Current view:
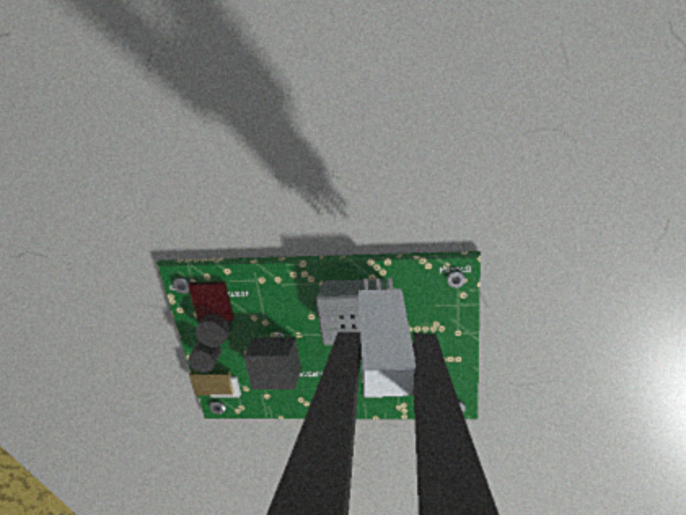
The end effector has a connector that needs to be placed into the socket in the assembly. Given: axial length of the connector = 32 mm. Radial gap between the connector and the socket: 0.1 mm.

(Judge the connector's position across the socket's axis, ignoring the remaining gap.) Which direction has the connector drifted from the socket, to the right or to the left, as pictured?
It has drifted to the right.
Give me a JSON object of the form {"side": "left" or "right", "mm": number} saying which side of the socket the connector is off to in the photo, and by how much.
{"side": "right", "mm": 3.6}
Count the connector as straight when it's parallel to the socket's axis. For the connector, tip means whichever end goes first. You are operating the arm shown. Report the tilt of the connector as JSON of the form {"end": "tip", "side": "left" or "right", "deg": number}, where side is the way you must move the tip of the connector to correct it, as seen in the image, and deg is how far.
{"end": "tip", "side": "right", "deg": 9}
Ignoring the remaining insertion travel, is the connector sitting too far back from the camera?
No.
